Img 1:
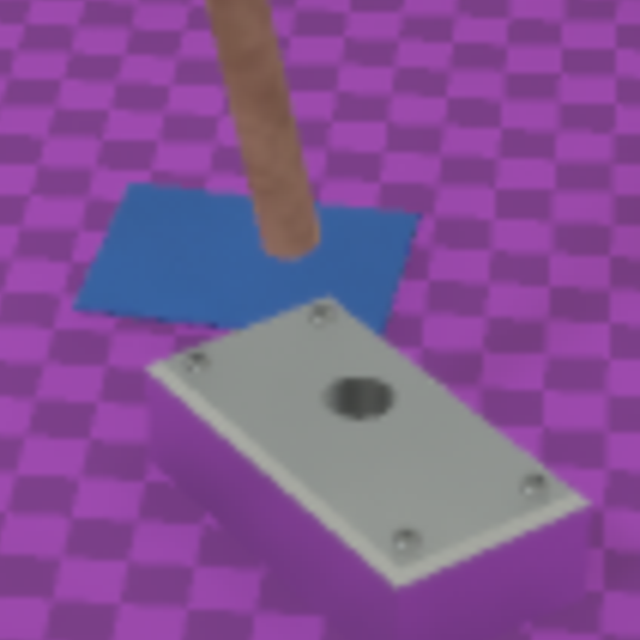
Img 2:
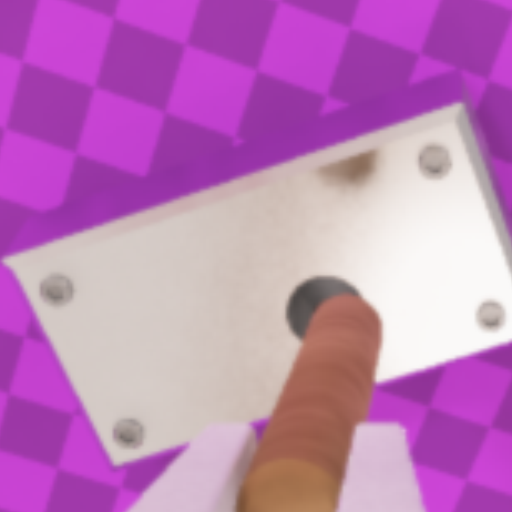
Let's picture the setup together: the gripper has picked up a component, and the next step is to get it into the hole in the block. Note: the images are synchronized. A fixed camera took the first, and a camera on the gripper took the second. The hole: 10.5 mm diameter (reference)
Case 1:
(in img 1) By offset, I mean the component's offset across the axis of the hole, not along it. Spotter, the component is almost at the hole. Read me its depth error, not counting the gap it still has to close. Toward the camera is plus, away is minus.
-1.4 mm
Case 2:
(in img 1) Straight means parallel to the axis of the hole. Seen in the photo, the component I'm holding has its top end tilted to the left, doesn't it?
Yes
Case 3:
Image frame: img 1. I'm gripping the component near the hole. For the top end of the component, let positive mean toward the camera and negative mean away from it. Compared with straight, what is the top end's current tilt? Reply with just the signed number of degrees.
4
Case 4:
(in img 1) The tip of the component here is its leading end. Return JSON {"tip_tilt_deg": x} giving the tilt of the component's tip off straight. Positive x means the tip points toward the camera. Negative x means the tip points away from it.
{"tip_tilt_deg": -4}
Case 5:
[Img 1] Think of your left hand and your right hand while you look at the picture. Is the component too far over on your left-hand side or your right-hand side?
It's too far over on the left-hand side.
